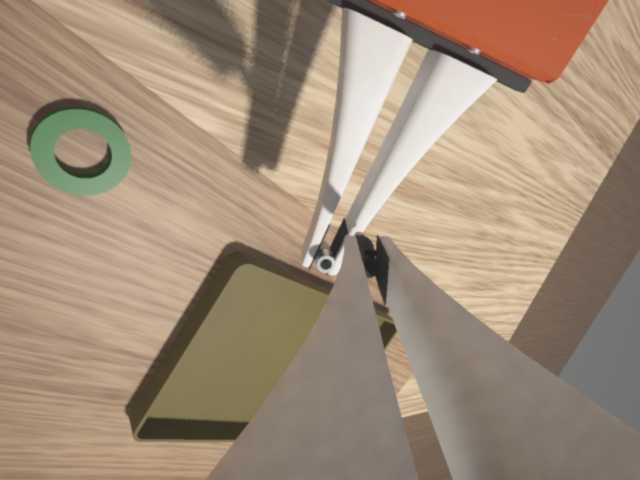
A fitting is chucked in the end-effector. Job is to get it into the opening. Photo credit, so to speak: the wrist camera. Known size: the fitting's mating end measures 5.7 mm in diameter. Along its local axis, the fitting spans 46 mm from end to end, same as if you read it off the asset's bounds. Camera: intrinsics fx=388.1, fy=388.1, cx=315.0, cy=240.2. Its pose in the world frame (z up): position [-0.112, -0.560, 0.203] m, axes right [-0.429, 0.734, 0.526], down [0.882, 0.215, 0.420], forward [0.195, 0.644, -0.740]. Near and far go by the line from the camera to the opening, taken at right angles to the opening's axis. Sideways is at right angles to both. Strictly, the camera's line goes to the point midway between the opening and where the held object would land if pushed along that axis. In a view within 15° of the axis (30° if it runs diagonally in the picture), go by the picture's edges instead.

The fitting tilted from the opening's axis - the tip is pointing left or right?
Right

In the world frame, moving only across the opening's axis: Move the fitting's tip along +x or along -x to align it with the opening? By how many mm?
21 mm +x

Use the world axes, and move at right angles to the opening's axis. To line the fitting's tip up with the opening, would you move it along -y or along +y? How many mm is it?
6 mm -y

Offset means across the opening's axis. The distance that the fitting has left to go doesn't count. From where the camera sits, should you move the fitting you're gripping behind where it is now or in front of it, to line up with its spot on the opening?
Behind

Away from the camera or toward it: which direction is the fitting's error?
Toward the camera.

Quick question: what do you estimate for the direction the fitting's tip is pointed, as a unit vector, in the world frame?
[-0.08, 0.57, -0.82]

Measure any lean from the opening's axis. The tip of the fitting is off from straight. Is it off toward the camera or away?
away

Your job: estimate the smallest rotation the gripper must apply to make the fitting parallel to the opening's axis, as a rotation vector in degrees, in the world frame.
[-8, 1, 1]

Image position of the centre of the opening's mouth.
(326, 264)

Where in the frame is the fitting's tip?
(358, 236)

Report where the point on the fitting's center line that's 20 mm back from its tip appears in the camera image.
(362, 248)

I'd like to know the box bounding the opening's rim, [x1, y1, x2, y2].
[320, 259, 331, 269]

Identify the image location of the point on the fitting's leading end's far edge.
(360, 241)

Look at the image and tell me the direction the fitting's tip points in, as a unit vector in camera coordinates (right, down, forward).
[0.02, -0.29, 0.96]

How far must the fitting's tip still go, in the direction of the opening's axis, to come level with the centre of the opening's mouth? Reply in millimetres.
2 mm

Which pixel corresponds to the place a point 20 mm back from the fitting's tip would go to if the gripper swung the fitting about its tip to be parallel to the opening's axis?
(367, 251)
